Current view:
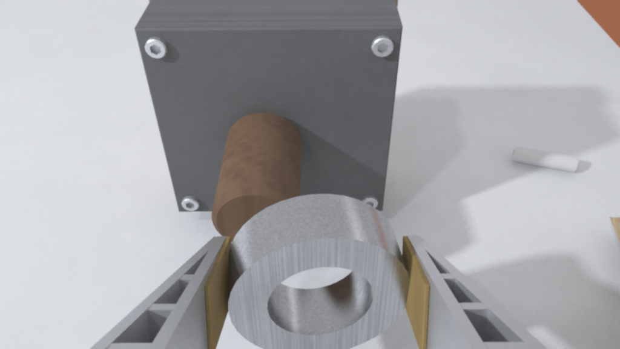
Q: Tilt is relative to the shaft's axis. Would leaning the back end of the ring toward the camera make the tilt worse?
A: Yes
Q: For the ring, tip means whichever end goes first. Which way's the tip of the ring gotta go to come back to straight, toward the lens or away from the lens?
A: Toward
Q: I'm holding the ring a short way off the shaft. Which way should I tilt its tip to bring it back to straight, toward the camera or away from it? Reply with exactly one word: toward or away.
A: toward
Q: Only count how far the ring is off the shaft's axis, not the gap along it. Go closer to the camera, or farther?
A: Farther.
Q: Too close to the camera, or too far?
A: Too close.
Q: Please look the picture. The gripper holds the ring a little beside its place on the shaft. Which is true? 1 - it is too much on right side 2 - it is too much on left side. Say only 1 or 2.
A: 1
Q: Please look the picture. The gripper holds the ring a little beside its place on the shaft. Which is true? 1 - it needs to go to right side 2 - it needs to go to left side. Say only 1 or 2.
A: 2
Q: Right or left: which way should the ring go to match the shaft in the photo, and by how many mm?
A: Left, 16.2 mm
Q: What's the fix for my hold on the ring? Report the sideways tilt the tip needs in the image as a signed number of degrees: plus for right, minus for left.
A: 7°
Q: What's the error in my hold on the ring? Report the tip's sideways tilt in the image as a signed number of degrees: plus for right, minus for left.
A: -7°
